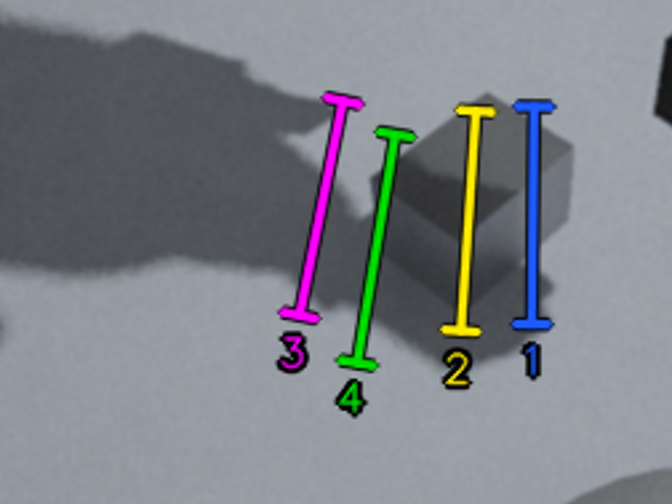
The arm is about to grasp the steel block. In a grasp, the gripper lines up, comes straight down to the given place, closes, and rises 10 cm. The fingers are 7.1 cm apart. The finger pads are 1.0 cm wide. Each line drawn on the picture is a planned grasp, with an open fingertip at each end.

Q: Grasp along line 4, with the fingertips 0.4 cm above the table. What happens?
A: It slips out as the fingers close.
